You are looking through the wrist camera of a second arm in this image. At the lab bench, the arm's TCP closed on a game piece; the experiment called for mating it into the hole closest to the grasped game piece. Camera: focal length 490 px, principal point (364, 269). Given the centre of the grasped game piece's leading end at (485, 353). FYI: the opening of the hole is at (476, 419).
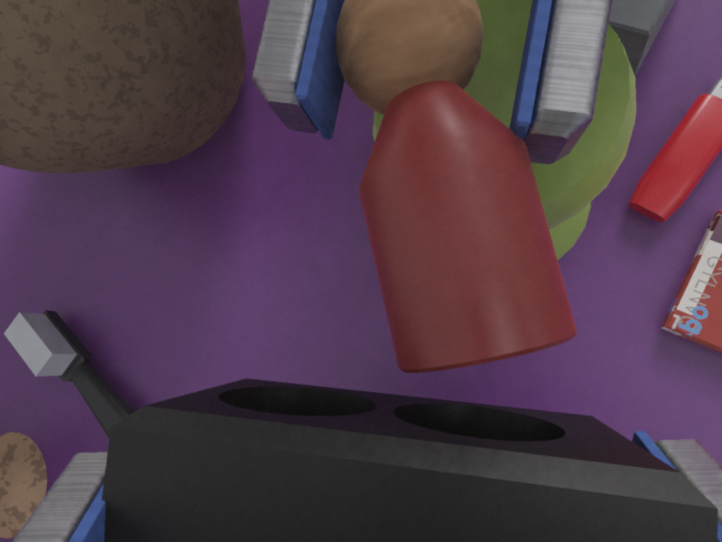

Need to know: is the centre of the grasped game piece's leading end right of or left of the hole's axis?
Right
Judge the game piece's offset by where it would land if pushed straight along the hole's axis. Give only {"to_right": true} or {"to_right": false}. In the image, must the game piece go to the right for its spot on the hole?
{"to_right": false}
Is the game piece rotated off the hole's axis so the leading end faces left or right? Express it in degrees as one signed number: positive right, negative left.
17
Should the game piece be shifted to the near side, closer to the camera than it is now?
No
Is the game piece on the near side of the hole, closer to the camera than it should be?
Yes
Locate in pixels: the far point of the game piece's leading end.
(484, 346)
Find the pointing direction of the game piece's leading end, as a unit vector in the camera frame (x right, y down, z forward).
[0.22, 0.97, -0.12]
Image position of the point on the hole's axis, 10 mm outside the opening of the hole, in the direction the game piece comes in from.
(480, 342)
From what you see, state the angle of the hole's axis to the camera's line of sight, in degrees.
80
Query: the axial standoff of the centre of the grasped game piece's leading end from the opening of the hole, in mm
9.0
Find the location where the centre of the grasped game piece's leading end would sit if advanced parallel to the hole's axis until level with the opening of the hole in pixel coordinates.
(480, 430)
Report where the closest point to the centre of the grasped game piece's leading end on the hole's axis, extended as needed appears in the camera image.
(479, 350)
